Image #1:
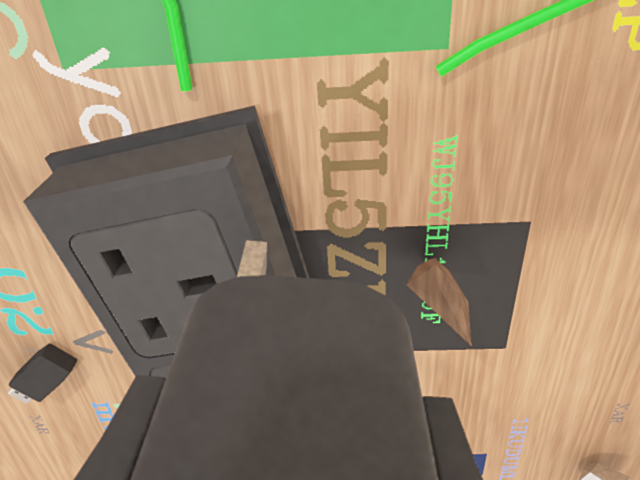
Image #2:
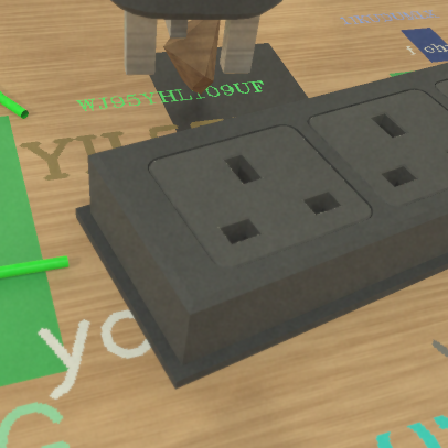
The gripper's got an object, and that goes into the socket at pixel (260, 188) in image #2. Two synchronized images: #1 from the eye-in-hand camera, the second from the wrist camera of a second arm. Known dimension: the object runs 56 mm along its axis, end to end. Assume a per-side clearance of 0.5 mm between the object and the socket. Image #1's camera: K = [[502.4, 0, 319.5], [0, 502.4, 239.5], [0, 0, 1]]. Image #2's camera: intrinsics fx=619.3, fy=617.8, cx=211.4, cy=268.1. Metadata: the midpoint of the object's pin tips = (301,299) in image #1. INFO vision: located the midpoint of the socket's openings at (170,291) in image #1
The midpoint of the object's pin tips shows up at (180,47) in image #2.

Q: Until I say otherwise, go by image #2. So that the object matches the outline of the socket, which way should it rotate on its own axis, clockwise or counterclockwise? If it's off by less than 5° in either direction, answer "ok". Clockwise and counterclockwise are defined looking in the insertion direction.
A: Counterclockwise
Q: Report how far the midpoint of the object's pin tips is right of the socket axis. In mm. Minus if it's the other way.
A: -23.0
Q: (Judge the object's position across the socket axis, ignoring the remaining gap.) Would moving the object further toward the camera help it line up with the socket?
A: Yes
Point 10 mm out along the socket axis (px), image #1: (158,319)
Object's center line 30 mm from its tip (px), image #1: (292,421)
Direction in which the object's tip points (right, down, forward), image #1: [0.02, -0.55, 0.84]
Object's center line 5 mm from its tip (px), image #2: (182,28)
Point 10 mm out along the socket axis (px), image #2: (268,153)
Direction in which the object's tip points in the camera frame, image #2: [-0.11, 0.64, 0.76]
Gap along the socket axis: 15.6 mm
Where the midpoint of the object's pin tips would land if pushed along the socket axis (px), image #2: (176,103)
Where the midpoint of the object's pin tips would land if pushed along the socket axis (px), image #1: (305,256)
